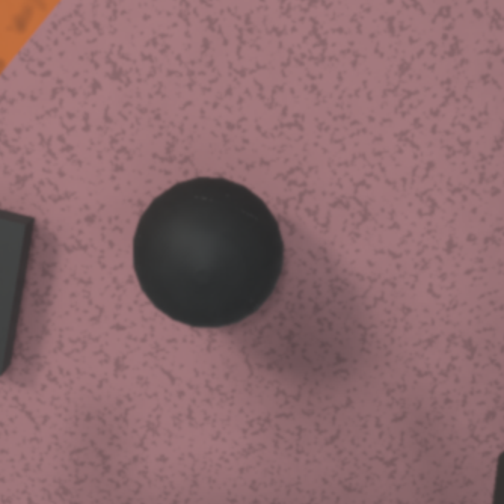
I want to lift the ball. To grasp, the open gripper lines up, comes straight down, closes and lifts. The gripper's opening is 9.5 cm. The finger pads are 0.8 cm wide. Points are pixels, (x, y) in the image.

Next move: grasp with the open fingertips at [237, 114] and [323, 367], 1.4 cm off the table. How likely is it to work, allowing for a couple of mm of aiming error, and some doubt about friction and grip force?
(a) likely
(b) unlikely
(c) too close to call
b
